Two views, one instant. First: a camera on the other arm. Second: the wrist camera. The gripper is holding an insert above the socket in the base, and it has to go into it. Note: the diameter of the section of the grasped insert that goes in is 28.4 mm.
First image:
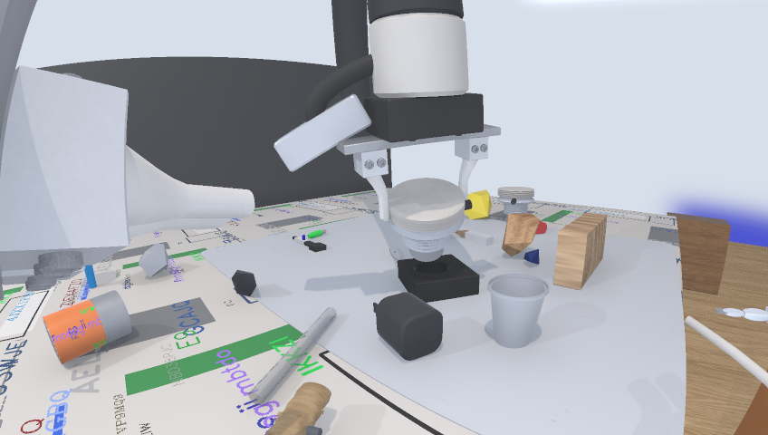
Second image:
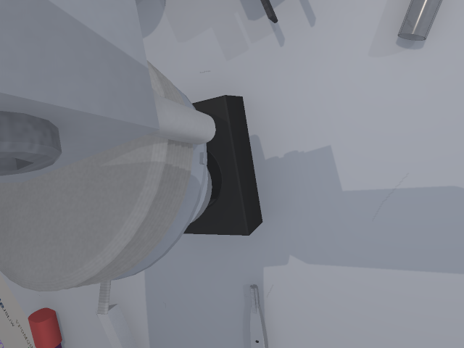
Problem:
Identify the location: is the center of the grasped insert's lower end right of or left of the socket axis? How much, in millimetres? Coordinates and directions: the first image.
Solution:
4 mm left

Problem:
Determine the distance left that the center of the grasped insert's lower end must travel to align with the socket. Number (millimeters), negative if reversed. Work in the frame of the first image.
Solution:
-4

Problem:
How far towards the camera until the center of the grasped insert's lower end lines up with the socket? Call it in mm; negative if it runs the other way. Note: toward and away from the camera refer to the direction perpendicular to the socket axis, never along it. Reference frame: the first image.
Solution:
1

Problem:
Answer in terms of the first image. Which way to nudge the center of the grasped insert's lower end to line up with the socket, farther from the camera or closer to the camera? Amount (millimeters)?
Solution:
1 mm closer

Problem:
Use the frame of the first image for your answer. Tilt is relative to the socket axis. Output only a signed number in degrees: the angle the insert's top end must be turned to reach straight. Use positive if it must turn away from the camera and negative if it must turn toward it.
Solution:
25

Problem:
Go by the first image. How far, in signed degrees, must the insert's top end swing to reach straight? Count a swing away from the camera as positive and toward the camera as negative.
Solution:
+25°

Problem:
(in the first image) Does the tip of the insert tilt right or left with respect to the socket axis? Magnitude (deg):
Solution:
0°
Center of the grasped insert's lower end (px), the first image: (426, 250)
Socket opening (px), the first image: (431, 266)
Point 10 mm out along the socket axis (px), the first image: (431, 255)
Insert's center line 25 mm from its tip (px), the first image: (426, 226)
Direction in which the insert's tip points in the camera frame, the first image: [0.09, 0.81, 0.58]
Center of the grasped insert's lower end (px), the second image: (180, 190)
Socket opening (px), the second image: (192, 177)
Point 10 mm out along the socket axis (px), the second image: (178, 182)
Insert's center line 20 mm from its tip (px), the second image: (148, 180)
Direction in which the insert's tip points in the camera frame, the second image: [0.37, 0.21, 0.91]
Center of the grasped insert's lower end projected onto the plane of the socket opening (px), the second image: (200, 182)
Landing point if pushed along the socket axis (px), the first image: (426, 266)

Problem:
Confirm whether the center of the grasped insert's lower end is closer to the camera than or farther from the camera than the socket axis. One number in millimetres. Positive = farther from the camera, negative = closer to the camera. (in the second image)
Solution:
-3

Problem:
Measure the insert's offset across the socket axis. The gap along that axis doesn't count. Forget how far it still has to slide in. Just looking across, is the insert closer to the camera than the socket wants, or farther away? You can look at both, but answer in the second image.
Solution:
closer

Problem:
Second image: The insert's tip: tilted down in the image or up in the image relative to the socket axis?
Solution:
Down

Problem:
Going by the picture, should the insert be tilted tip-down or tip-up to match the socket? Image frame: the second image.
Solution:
tip-up
